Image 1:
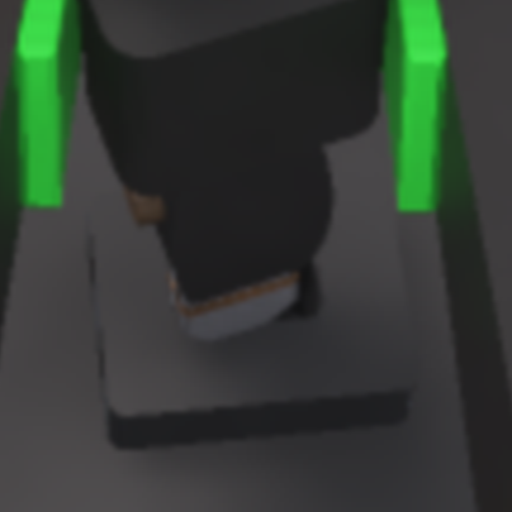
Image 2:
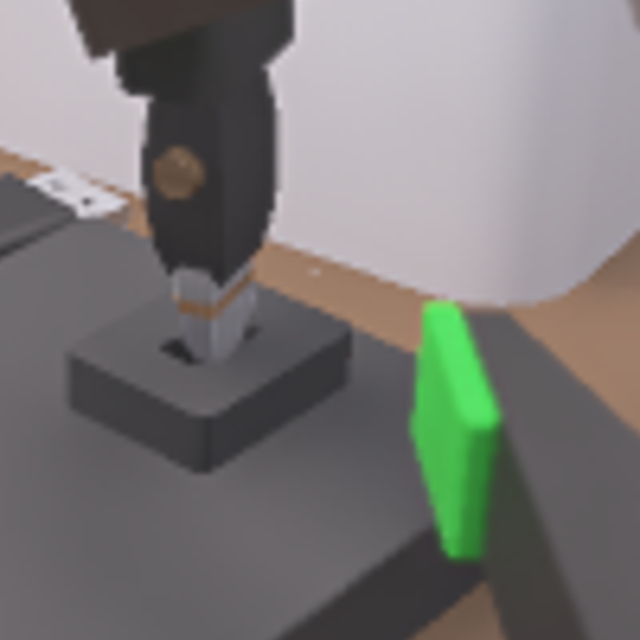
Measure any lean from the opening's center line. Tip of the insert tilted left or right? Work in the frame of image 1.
Right
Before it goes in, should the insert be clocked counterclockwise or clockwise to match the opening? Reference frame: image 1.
clockwise
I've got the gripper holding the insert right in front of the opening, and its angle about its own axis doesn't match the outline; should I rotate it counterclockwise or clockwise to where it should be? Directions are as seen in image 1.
Rotate it 13° clockwise.
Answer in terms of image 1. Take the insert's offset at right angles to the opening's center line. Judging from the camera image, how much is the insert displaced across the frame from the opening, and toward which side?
1.2 mm toward the left
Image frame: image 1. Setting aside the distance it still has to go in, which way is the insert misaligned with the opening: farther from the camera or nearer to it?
Nearer
